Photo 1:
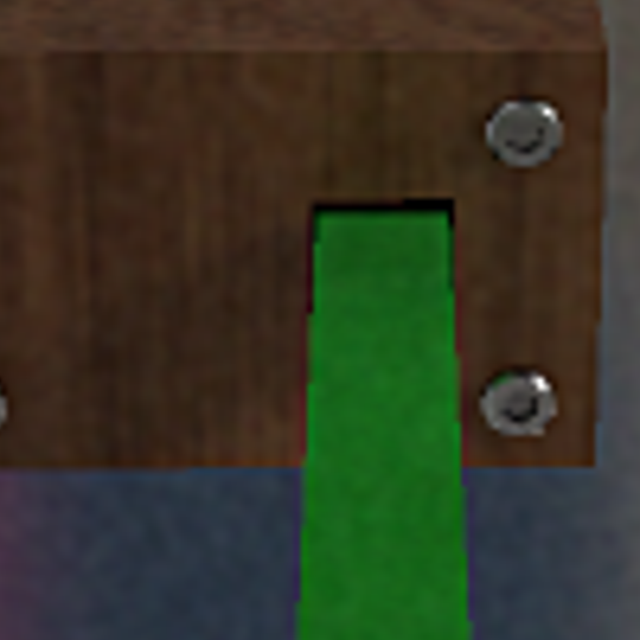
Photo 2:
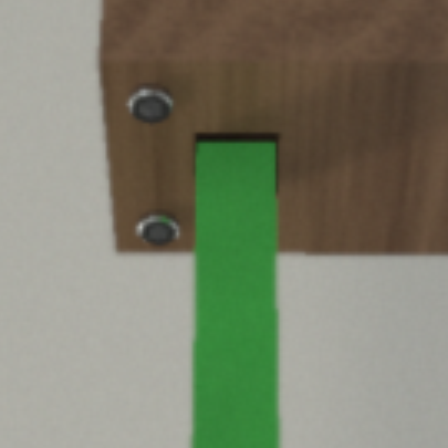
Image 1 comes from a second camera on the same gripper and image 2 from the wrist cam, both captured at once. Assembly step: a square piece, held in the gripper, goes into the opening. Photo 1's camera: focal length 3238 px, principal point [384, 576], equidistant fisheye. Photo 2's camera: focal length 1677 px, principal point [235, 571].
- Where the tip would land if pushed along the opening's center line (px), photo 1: [382, 268]
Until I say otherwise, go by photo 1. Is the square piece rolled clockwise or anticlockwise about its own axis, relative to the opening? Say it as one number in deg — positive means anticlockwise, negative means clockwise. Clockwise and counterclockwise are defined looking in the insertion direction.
0
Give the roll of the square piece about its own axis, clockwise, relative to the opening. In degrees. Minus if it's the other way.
0
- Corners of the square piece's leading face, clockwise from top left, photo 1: [316, 214], [448, 214], [447, 334], [317, 334]
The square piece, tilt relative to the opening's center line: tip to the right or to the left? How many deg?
0°
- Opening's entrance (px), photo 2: [236, 163]
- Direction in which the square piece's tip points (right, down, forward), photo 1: [0.00, -0.49, 0.87]
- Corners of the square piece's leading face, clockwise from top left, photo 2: [196, 142], [275, 142], [273, 197], [198, 197]
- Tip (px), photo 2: [236, 170]
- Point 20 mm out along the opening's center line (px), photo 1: [382, 394]
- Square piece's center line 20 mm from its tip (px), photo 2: [235, 305]
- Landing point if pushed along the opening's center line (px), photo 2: [236, 163]
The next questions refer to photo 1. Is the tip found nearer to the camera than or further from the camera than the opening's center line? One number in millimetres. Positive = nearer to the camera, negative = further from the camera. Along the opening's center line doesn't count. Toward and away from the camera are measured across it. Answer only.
-0.1
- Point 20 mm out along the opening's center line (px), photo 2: [236, 298]
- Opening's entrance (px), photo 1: [381, 266]
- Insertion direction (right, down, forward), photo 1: [0.00, -0.48, 0.88]
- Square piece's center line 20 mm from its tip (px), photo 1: [383, 404]
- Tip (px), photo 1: [382, 274]
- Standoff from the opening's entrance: 1.1 mm
